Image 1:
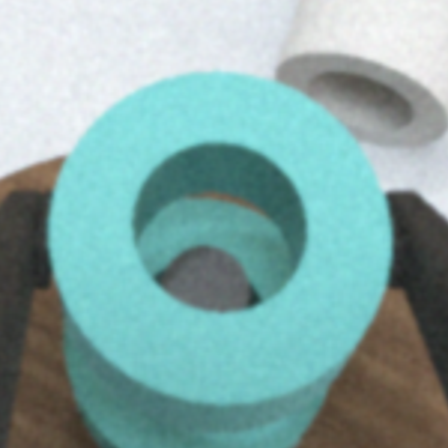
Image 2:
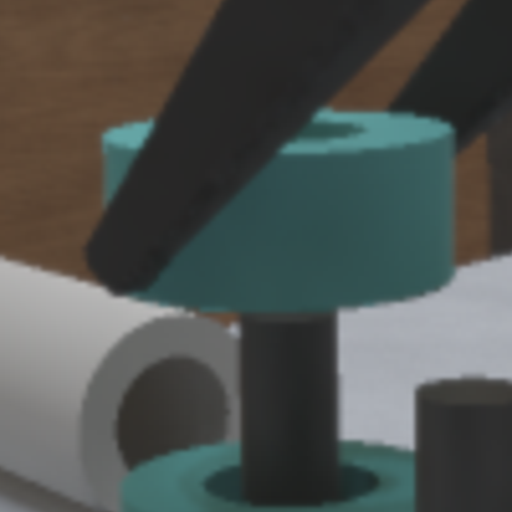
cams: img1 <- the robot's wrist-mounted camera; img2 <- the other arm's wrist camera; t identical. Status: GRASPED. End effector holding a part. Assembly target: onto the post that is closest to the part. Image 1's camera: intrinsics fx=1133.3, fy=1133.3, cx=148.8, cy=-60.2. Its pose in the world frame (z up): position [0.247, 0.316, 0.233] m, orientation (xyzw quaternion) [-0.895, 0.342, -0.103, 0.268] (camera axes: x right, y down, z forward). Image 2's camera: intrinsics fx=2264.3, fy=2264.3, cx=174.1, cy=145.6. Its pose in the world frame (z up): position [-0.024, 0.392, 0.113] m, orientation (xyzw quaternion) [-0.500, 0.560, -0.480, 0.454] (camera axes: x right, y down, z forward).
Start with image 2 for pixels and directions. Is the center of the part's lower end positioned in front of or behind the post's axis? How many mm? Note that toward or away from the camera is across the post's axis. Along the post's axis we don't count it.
Behind, 1.9 mm
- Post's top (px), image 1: (205, 288)
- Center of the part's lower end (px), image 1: (212, 268)
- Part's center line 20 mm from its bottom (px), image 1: (219, 226)
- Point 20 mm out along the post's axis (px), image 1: (210, 248)
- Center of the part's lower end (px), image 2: (280, 278)
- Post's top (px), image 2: (287, 312)
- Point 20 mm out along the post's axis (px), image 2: (284, 172)
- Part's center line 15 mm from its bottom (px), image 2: (278, 174)
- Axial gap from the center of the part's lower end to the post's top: 4.5 mm
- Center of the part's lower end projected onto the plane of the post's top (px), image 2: (281, 309)
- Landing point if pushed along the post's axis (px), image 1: (211, 277)
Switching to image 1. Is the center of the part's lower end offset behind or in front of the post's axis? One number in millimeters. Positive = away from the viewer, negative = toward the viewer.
2.0
